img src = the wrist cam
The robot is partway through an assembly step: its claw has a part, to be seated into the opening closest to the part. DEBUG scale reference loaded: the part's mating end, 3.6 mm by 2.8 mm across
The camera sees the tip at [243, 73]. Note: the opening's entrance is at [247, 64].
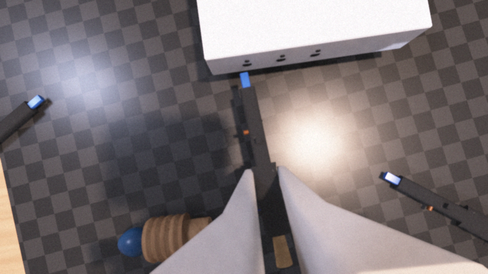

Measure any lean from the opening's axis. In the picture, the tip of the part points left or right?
left

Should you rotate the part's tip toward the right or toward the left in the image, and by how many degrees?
Toward the right, 4°

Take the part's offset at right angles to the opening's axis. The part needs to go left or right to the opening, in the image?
Right

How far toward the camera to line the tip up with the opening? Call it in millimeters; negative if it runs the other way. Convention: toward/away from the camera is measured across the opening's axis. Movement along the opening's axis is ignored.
-0.6

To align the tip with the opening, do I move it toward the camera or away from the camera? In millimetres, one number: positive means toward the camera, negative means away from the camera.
-0.6

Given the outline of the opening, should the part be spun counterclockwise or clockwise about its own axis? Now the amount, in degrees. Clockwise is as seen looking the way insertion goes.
Can't tell exactly from this view: probably between 12° clockwise and 42° counterclockwise. A closer look or another angle would help.

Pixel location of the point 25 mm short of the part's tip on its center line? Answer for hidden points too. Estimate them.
[256, 131]

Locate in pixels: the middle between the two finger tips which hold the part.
[264, 170]

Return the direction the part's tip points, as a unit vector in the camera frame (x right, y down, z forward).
[-0.21, -0.98, 0.06]

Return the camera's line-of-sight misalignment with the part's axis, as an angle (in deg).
73
